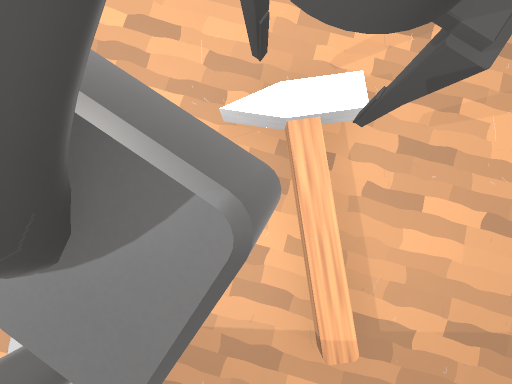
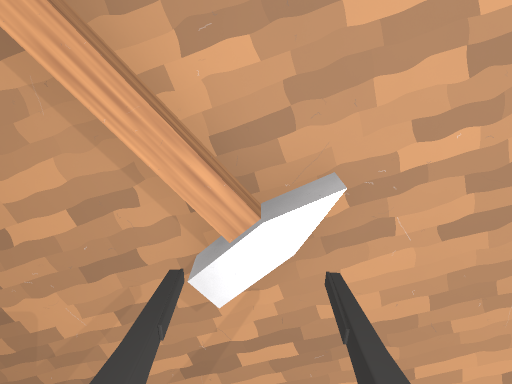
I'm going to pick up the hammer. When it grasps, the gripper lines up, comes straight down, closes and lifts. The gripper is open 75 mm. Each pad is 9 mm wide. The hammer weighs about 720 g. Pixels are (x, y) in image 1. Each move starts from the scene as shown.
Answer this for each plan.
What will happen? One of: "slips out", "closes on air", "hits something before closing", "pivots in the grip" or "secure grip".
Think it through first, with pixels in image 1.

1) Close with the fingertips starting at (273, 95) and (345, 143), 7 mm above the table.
Way in: a finger hits the hammer at (274, 84).
Answer: hits something before closing

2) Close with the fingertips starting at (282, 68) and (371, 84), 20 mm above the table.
Way in: clear.
The fingers overlap it by 10 mm from their tips.
They meet a corner or a slope.
That's too steep for friction to hold.
Answer: slips out
